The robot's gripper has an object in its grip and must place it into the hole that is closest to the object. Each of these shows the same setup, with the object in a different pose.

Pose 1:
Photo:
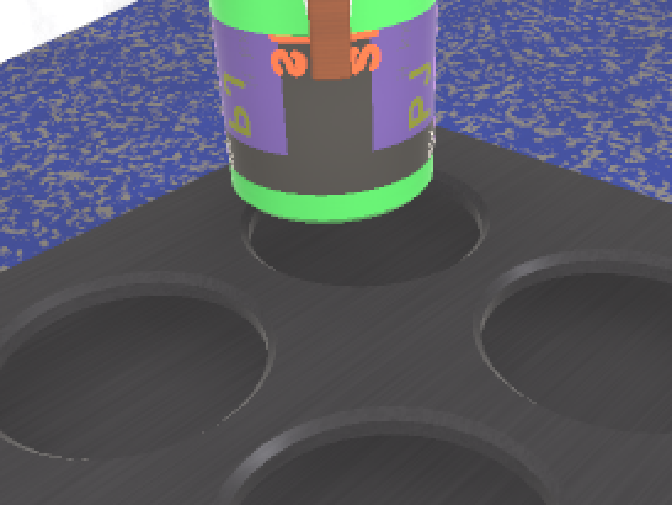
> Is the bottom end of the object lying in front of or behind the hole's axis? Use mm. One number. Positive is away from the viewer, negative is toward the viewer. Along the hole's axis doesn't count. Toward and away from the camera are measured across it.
7

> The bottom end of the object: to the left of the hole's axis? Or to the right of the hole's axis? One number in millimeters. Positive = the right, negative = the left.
-8
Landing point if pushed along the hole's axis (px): (333, 205)
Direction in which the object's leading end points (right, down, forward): [0.05, 0.79, 0.62]

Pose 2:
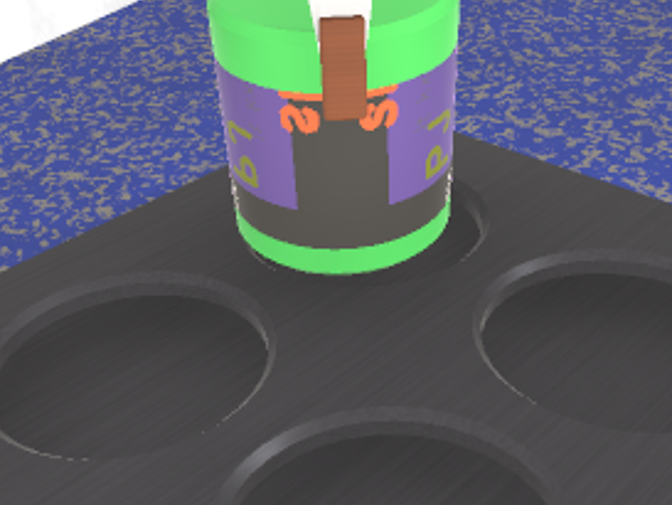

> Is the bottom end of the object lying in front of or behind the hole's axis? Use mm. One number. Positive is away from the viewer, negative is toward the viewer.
-11

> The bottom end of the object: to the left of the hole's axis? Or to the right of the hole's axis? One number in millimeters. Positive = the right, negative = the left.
-5
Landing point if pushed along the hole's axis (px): (344, 238)
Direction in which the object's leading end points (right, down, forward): [0.05, 0.73, 0.68]

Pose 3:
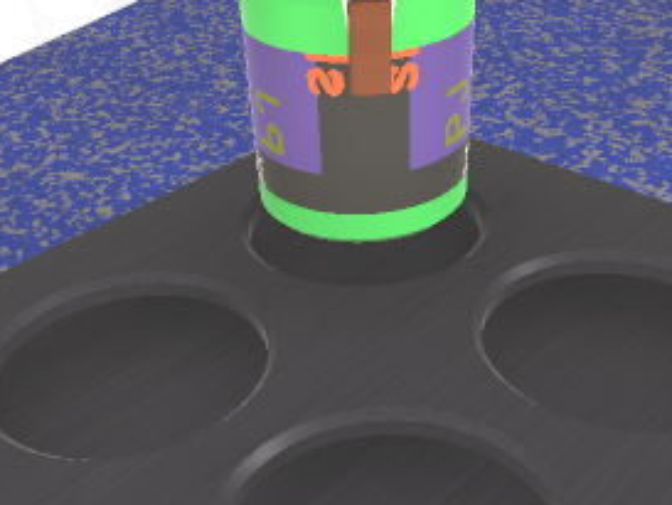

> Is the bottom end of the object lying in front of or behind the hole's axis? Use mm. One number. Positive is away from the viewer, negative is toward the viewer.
0

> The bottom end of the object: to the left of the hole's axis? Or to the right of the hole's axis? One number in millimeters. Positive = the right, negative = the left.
0
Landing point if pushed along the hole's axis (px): (363, 216)
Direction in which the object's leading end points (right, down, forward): [0.05, 0.78, 0.63]

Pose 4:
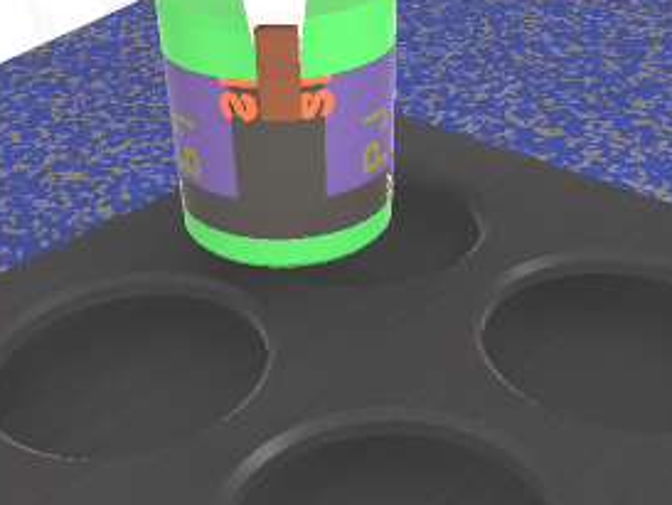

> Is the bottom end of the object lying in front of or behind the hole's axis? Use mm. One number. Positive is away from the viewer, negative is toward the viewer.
-5

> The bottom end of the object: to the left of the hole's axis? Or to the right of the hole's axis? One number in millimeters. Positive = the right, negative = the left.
-20
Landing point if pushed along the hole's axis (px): (289, 230)
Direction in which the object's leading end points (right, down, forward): [0.02, 0.79, 0.62]

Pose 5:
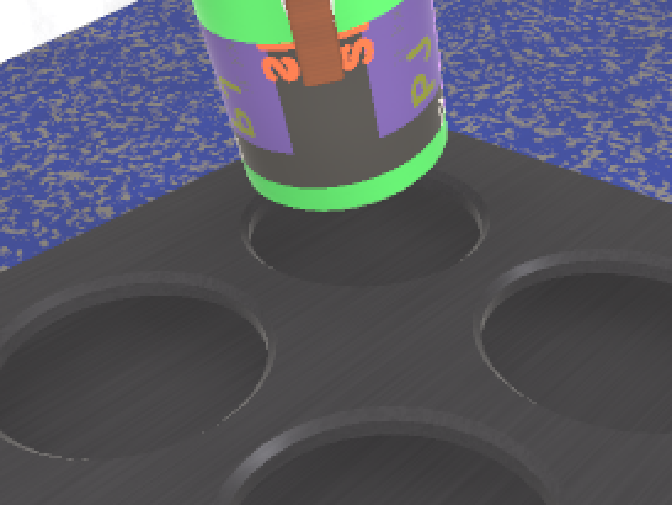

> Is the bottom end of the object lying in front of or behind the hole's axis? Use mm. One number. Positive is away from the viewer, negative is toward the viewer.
7

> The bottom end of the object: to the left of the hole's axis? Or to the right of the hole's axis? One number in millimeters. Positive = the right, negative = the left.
-4
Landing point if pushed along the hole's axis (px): (348, 204)
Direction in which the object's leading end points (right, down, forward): [0.19, 0.65, 0.73]

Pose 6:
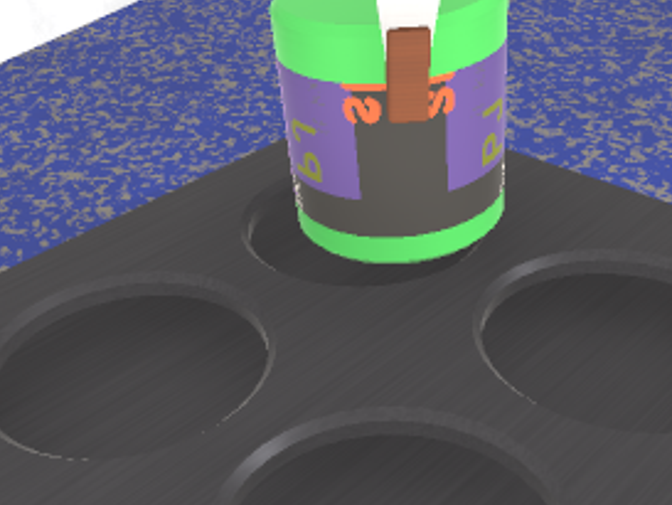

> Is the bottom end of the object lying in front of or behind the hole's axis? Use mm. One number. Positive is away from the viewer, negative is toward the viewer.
-2

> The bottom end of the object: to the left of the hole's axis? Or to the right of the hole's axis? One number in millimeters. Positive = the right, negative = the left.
10
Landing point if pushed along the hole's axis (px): (400, 219)
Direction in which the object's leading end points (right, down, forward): [0.10, 0.77, 0.63]

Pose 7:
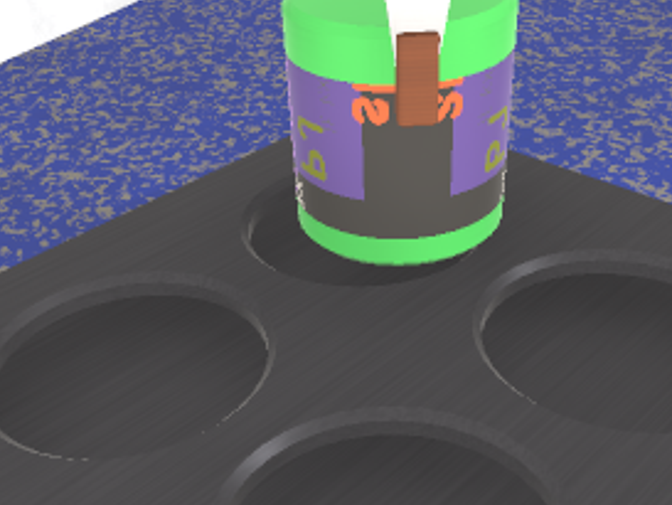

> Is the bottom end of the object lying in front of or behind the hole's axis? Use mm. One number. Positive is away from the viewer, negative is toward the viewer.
-1

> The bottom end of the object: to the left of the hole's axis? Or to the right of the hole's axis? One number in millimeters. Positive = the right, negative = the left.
9
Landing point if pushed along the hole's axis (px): (399, 217)
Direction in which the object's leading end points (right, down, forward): [0.05, 0.78, 0.63]

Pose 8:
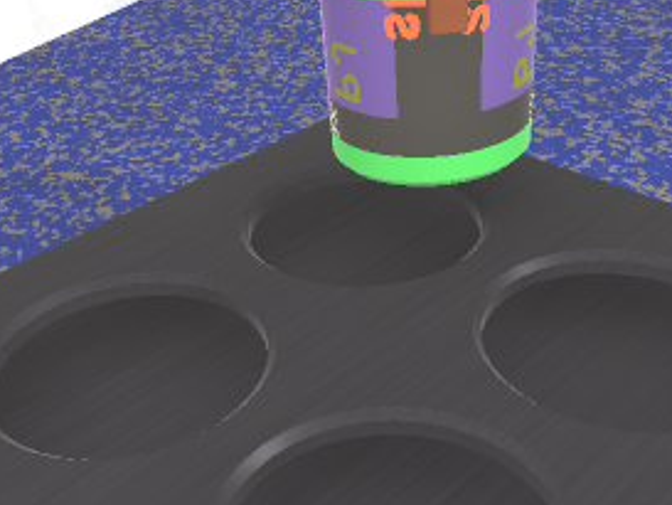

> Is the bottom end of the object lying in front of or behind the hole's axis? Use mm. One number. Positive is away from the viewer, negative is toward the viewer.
19

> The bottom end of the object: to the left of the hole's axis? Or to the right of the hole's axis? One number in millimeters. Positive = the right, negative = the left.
18
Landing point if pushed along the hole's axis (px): (429, 182)
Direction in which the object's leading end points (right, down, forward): [0.09, 0.79, 0.61]
